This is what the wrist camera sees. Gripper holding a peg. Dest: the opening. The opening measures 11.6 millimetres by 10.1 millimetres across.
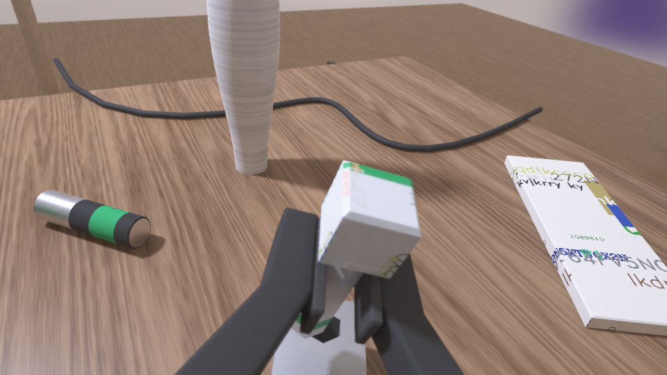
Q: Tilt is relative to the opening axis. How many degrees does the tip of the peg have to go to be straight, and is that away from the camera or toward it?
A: 9.4°, toward the camera
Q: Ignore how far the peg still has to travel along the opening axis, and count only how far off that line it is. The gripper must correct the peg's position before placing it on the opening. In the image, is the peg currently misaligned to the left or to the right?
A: To the left
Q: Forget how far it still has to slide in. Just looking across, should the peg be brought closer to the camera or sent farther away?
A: farther away
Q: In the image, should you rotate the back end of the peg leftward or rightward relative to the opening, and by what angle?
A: Leftward, 15.5°
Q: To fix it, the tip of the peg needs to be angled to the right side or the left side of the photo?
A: It needs to be angled to the right side.
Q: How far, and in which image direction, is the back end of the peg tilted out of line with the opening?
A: 15.5° to the right
